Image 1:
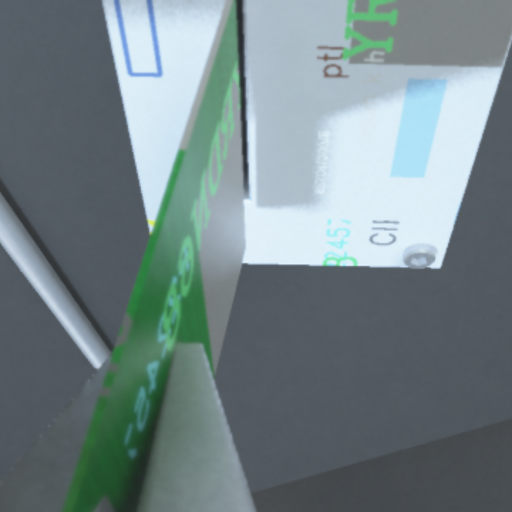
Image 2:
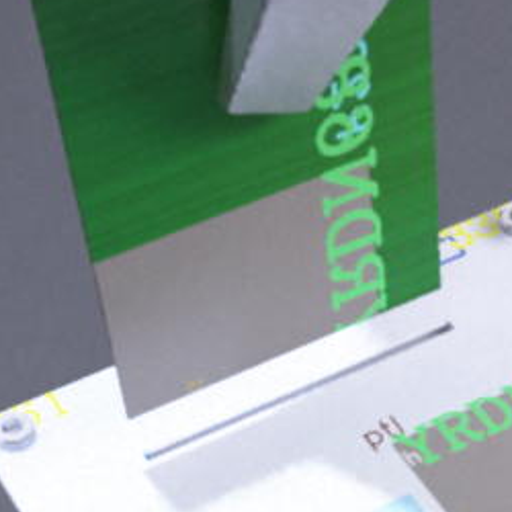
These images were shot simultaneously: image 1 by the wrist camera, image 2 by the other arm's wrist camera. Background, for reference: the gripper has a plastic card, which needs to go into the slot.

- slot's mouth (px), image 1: [241, 90]
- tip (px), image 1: [239, 142]
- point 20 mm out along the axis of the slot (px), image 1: [235, 187]
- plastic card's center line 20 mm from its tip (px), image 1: [211, 243]
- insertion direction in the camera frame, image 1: [0.02, -0.86, 0.50]
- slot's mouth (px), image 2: [301, 389]
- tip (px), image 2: [289, 352]
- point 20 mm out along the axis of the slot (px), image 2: [298, 294]
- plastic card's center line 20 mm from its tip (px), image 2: [274, 239]
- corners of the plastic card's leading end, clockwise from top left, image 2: [135, 414], [430, 289], [433, 292], [137, 418]
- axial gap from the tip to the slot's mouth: 9.2 mm
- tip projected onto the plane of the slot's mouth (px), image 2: [290, 393]
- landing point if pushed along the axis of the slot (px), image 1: [241, 100]

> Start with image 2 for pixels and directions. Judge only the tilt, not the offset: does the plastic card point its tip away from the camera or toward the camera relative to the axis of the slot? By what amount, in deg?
8 degrees toward

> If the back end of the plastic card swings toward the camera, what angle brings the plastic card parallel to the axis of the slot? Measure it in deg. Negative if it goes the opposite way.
8

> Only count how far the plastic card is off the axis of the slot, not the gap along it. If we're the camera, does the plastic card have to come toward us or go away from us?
away from us

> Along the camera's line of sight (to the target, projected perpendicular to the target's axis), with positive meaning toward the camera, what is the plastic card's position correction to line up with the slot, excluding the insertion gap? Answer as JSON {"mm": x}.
{"mm": -0.9}

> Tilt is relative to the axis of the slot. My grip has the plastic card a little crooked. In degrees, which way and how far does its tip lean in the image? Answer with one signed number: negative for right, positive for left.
-4°

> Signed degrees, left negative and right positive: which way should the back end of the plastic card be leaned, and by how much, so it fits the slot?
+4°

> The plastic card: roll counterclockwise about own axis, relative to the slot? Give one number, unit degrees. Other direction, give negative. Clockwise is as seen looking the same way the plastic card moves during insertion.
0

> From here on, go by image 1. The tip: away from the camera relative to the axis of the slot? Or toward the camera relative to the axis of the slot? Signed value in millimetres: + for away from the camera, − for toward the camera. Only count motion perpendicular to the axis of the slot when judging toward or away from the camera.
2.0

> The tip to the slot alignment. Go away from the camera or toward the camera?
toward
